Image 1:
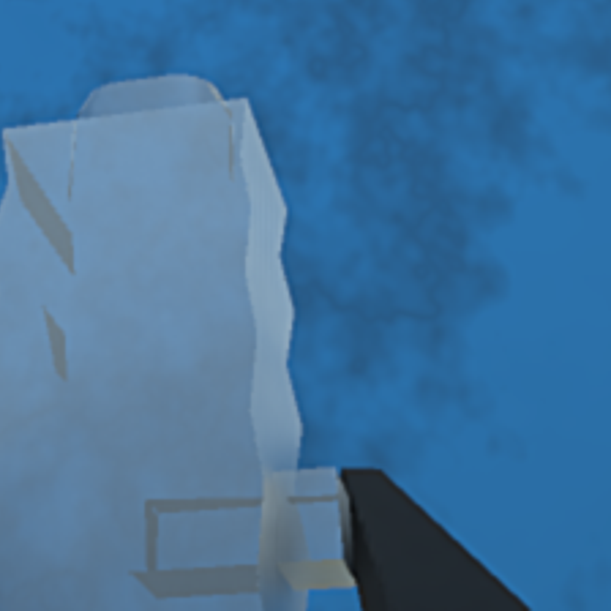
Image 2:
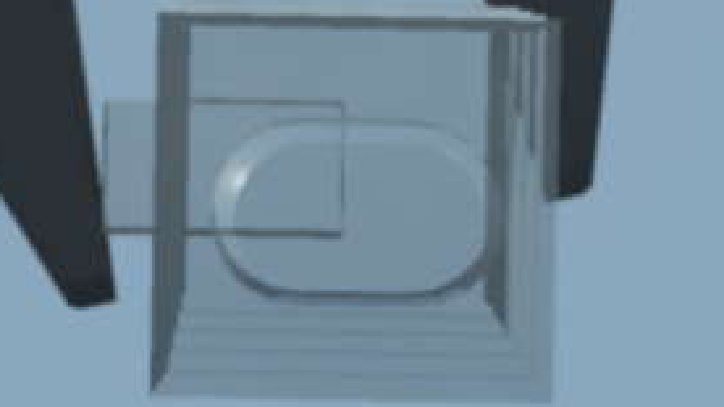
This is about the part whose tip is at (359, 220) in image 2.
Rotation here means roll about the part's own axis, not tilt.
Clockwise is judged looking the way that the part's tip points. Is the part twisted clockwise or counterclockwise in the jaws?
Counterclockwise
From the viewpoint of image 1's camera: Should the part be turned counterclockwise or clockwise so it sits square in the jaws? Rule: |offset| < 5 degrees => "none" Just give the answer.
Clockwise
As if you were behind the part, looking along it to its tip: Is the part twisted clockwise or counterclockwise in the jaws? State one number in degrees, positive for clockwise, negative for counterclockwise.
-14
